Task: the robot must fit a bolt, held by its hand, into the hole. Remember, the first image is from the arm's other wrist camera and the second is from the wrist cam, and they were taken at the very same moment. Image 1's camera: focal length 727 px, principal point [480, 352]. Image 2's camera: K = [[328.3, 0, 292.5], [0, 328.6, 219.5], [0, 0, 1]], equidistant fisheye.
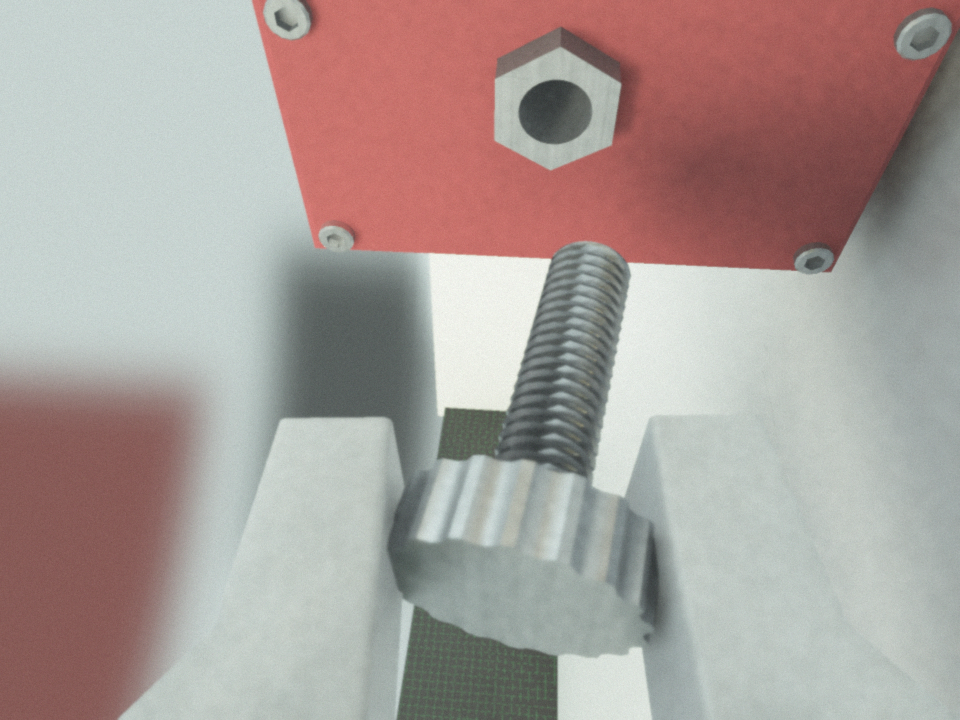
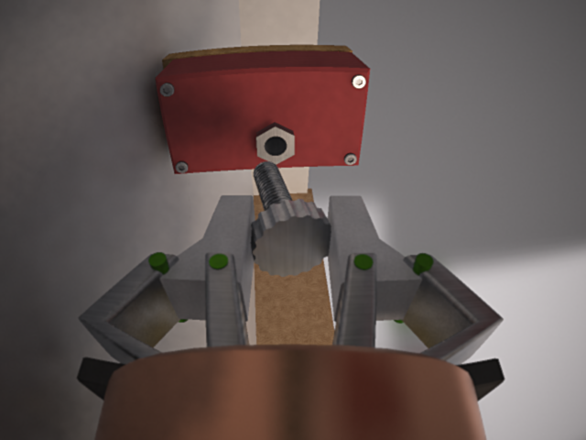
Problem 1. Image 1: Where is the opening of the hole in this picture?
[555, 113]
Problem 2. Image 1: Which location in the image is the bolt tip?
[589, 270]
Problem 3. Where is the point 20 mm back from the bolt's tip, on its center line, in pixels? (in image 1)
[557, 405]
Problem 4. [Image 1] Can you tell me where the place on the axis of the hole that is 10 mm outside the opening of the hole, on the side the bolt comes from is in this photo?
[554, 157]
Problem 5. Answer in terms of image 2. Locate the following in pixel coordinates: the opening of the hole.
[275, 146]
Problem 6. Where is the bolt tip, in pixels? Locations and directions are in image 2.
[265, 172]
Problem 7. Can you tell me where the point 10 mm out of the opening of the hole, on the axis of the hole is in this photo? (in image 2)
[276, 157]
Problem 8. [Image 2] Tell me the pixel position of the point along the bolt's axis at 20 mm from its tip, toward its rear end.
[277, 203]
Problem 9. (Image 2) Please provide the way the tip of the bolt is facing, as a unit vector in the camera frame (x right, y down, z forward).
[-0.26, -0.63, 0.73]
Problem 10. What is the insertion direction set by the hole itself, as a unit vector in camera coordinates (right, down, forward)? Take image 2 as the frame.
[-0.08, -0.66, 0.75]
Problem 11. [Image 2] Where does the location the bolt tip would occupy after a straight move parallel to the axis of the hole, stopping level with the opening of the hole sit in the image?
[264, 139]
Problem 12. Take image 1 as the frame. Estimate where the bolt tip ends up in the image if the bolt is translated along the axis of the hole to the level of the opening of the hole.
[586, 136]
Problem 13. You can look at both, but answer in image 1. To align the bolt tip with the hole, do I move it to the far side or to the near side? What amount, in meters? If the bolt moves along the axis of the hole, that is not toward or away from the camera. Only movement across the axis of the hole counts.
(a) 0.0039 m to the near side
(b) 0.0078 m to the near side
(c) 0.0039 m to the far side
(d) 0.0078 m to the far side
a
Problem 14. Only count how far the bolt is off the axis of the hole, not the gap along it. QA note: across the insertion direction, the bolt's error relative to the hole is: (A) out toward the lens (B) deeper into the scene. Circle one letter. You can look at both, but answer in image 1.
B
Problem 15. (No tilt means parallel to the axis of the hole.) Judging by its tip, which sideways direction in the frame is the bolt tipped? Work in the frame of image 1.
Right
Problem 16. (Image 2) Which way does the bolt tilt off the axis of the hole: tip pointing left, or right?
left
